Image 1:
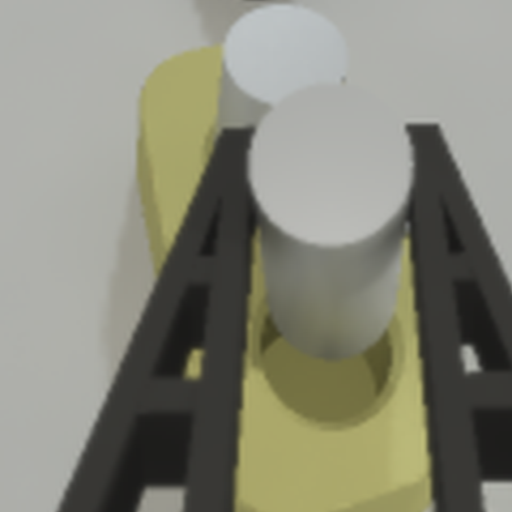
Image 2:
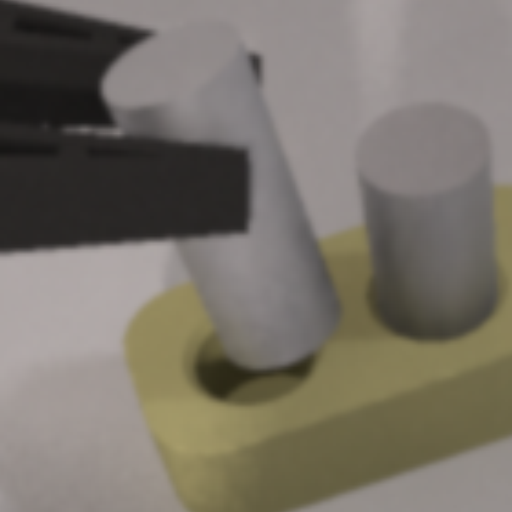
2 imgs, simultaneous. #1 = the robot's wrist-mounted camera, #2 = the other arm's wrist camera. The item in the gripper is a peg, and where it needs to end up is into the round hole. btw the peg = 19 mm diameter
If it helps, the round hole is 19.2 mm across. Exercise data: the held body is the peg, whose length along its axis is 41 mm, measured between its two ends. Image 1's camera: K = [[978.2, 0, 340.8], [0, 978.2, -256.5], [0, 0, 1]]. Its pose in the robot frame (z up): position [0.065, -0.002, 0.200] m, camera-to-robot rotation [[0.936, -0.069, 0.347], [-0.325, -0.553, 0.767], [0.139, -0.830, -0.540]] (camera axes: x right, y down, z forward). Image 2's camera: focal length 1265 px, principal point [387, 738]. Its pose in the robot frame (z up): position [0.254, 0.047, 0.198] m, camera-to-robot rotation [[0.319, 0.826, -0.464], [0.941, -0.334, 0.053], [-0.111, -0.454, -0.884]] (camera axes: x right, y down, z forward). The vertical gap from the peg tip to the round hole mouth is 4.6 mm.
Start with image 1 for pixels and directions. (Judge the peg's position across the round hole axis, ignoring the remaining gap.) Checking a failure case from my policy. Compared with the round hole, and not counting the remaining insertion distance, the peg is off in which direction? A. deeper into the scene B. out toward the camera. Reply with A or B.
A

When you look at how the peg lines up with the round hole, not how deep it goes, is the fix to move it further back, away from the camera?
No

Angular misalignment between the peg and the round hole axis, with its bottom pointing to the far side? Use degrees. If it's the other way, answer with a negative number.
12

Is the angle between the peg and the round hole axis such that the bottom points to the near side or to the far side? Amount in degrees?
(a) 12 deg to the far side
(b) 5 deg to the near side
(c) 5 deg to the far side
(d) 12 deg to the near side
a

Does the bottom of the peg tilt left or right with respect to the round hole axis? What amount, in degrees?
5 deg right

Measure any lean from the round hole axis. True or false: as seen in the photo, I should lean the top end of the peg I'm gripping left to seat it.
False
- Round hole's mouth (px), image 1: [327, 342]
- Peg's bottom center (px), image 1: [331, 285]
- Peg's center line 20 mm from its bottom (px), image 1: [331, 231]
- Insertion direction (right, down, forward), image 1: [-0.14, 0.83, 0.54]
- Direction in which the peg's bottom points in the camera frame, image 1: [0.00, 0.73, 0.68]
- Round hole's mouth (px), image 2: [252, 351]
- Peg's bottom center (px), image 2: [282, 326]
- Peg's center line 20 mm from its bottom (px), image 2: [233, 210]
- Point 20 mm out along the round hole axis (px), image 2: [223, 249]
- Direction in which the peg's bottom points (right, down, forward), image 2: [0.28, 0.55, 0.79]
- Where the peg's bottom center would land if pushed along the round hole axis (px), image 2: [287, 348]
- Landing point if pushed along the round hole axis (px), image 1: [327, 301]

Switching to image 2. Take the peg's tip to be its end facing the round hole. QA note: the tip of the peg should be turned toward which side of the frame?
Left

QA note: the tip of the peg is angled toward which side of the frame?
Right
